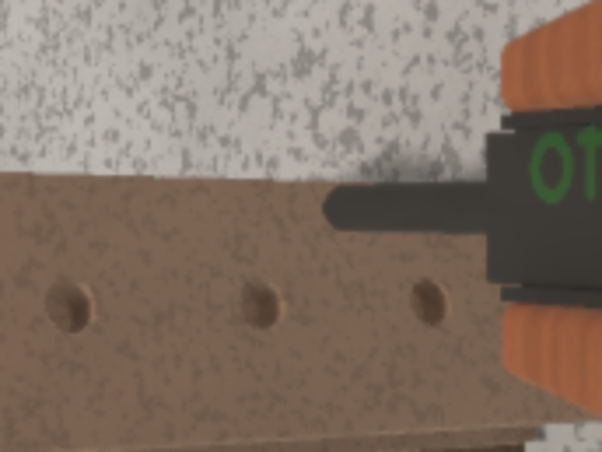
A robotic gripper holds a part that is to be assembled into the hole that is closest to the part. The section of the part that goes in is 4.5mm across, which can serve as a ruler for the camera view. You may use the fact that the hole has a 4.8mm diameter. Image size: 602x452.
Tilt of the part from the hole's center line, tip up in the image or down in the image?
up

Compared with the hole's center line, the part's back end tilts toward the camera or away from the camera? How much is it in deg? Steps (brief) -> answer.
Tip at (330, 207)
30 mm back along its center line: (531, 207)
If it were straight, that would be at (564, 115)
The difference has a component of 51.8 px toward the camera
At about 8.61 px/mm, that's 51.8 / 8.61 = 6.0 mm
Its back end leans asin(6.0 / 30) = 12° that way, so its tip points away from the camera
So: toward, 12 degrees

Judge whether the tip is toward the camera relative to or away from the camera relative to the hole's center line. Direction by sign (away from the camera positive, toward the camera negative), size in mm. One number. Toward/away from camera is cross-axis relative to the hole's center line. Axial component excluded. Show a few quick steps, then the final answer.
Tip at (330, 207), hole at (262, 304)
Gap along the axis ≈ 12.4 mm
Pushed straight in, it lands at (252, 238)
Its miss has a component of 14.2 px away from the camera
Scale that way ≈ 7.78 px/mm
Offset = 14.2 / 7.78 = 1.8 mm
So: 1.8

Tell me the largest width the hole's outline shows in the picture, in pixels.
48 px

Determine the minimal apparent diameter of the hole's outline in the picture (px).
38 px

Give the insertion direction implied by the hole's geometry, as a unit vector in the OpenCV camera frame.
[-0.48, 0.25, 0.84]

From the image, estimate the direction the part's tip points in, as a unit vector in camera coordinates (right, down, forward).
[-0.36, 0.01, 0.93]
